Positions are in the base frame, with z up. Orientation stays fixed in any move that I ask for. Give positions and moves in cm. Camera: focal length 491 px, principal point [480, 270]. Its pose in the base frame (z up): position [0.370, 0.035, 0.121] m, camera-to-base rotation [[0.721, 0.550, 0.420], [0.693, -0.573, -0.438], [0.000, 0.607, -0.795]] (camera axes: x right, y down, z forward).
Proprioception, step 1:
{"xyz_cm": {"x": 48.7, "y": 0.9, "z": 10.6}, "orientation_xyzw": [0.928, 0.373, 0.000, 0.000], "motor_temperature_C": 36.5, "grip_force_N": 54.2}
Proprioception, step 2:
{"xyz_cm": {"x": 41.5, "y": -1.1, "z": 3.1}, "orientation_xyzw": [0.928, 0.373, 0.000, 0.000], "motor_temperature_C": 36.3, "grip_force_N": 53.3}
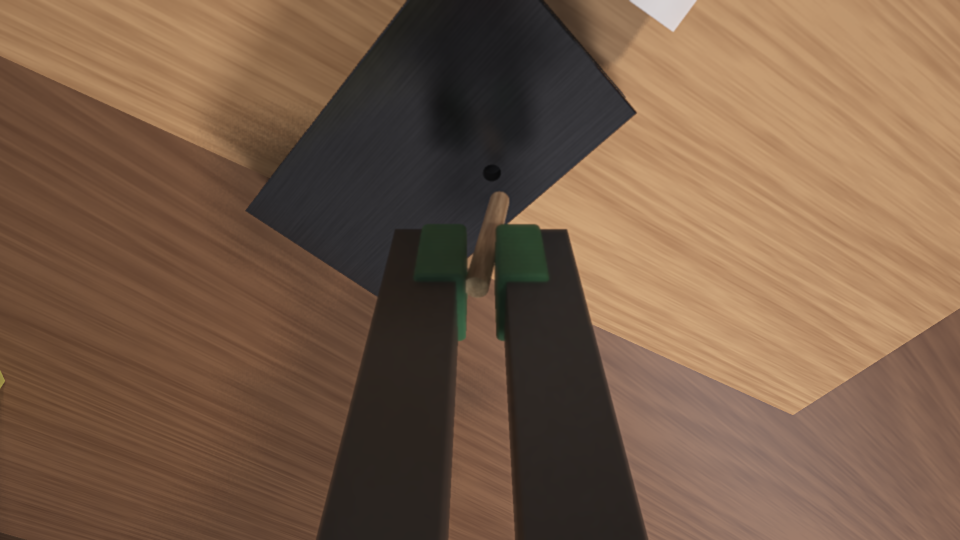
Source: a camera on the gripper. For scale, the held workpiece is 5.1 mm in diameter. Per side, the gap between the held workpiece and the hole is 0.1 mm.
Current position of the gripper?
{"x": 41.5, "y": -1.1, "z": 3.1}
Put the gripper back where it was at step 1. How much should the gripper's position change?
{"x": 7.2, "y": 2.0, "z": 7.5}
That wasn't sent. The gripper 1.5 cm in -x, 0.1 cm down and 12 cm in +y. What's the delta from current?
{"x": -1.5, "y": 12.0, "z": -0.1}
